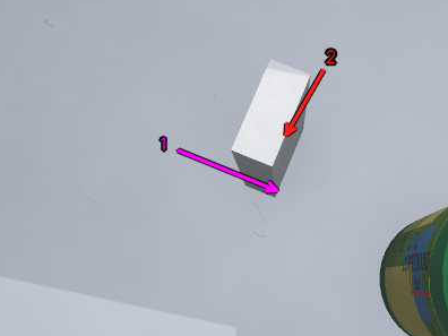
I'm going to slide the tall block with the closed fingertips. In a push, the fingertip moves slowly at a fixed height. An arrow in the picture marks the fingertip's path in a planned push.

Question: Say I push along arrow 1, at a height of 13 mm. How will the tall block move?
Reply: It slides, and turns counterclockwise by about 45° (seen from above).
